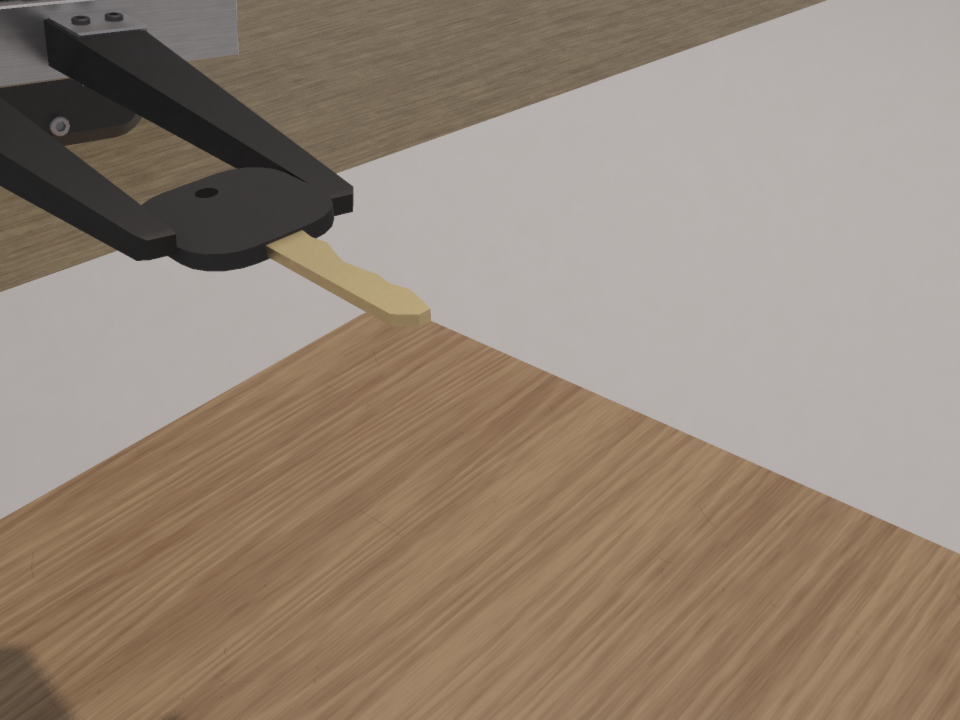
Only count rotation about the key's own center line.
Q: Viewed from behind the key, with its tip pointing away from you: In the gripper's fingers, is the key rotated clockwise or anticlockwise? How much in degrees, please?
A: clockwise, 7°
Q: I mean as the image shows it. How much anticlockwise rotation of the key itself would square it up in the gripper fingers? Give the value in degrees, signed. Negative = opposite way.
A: -7
